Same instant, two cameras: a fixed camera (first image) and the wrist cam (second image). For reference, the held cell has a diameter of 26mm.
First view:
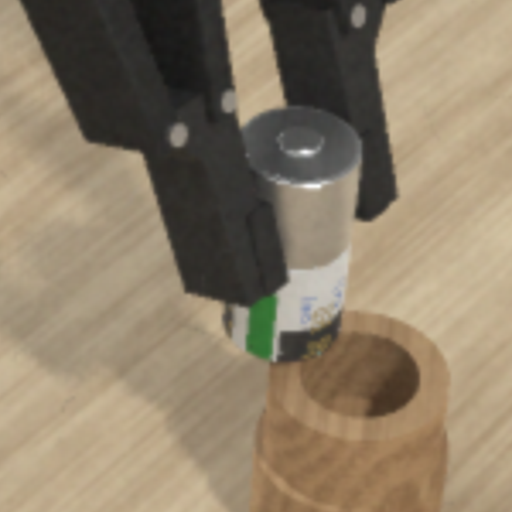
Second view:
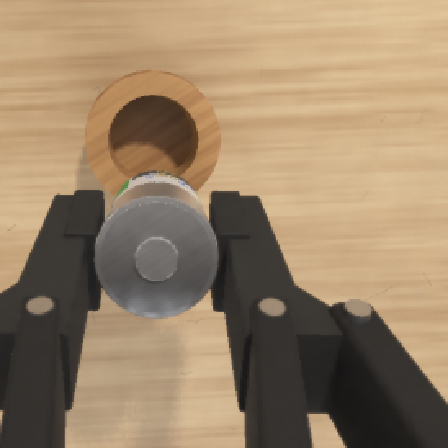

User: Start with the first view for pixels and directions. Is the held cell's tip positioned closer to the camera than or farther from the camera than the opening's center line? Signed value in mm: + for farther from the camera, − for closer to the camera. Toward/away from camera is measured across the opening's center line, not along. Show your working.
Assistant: Tip at (281, 322), opening at (359, 374)
Gap along the axis ≈ 2.2 mm
Pushed straight in, it lands at (280, 329)
Its miss has a component of 37.0 px farther from the camera
Scale that way ≈ 3.21 px/mm
Offset = 37.0 / 3.21 = 11.5 mm
Answer: 11.5
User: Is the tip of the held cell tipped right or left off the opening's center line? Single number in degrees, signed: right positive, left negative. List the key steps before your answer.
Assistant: Tip at (281, 322)
50 mm back along its center line: (300, 144)
If it were straight, that would be at (295, 147)
The difference has a component of 4.3 px right
At about 4.86 px/mm, that's 4.3 / 4.86 = 0.9 mm
Its back end leans asin(0.9 / 50) = 1° that way, so its tip points left
Answer: -1
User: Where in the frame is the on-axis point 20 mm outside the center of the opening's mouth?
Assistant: (367, 307)
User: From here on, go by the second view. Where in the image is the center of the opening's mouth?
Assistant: (153, 140)
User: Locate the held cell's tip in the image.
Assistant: (156, 214)
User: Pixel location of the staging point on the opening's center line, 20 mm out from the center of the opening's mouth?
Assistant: (154, 145)
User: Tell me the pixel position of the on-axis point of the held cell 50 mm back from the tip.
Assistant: (156, 258)
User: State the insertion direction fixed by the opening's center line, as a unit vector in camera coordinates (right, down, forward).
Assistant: [-0.03, -0.06, 1.00]
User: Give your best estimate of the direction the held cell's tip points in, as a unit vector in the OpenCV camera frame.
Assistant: [0.00, -0.06, 1.00]
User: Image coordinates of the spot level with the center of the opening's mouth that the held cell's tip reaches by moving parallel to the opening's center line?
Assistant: (156, 213)
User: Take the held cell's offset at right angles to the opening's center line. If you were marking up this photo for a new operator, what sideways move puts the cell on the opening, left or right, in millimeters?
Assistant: Left, 1.0 mm
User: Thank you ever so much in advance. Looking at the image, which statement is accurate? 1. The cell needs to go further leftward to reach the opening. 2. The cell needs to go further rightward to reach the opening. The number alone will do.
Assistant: 1
